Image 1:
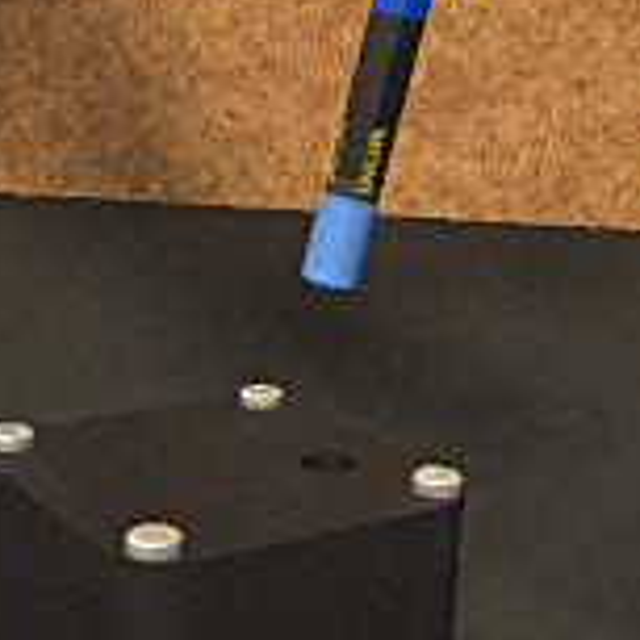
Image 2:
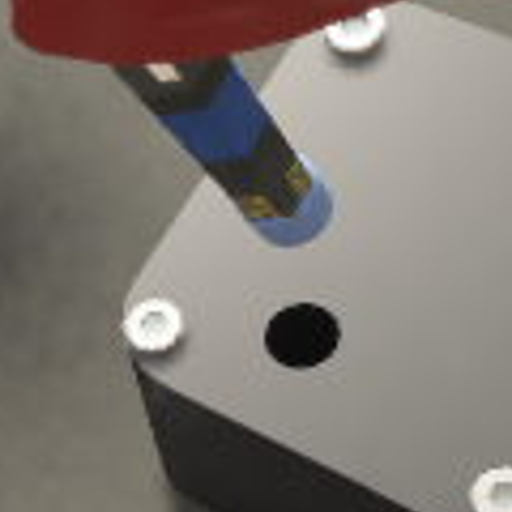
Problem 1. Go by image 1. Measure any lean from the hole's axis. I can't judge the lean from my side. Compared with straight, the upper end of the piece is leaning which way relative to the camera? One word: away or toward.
away

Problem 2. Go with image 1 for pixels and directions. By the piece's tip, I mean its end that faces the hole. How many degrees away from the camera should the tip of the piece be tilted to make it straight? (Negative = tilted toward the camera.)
3°

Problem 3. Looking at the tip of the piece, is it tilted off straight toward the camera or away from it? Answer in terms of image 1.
Toward

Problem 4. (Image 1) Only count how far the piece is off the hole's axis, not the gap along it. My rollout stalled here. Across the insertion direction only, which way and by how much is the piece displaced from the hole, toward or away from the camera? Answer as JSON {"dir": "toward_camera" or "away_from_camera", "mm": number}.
{"dir": "toward_camera", "mm": 5}

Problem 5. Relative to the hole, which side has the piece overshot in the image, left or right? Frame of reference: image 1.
Left

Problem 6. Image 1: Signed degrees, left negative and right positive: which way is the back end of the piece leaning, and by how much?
+12°
